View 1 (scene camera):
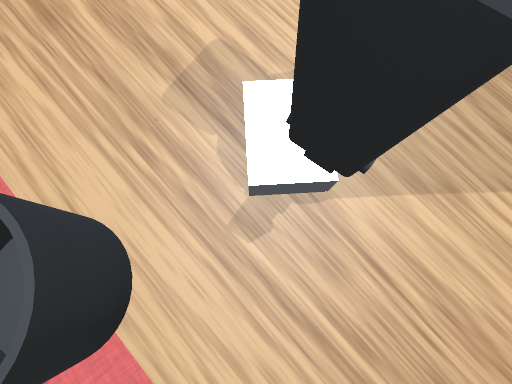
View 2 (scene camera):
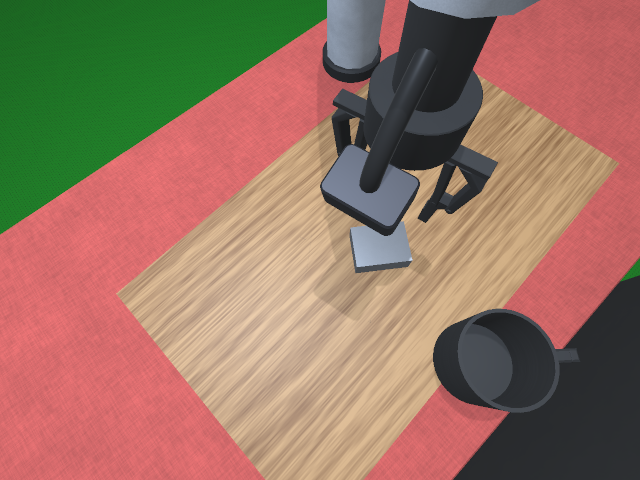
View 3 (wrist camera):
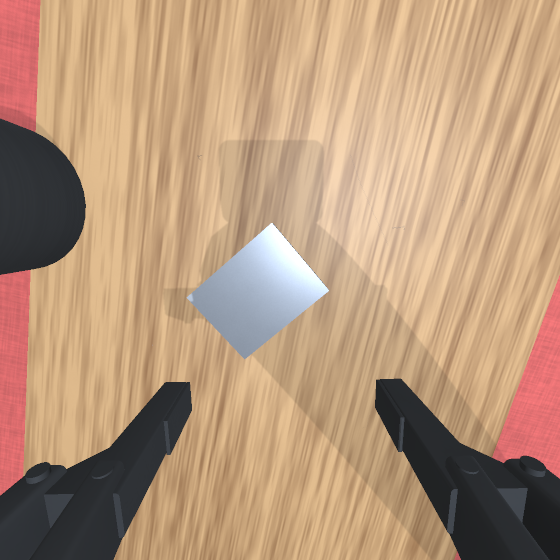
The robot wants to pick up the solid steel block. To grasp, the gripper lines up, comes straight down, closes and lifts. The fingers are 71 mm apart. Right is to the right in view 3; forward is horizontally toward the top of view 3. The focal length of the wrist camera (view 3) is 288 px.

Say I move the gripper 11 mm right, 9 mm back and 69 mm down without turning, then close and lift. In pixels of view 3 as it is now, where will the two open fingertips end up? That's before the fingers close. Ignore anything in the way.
[243, 345] and [356, 343]

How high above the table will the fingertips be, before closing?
16 mm

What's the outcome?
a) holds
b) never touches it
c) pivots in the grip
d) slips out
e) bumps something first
e

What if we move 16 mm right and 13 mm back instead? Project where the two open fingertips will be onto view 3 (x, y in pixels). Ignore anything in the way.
[234, 425] and [415, 422]

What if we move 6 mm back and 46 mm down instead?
[217, 358] and [347, 356]

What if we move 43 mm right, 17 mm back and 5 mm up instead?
[303, 445] and [491, 442]

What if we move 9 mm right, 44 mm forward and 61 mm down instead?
[235, 263] and [360, 261]

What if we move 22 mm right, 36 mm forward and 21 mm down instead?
[251, 292] and [414, 290]

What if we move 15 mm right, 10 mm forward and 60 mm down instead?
[246, 321] and [368, 319]
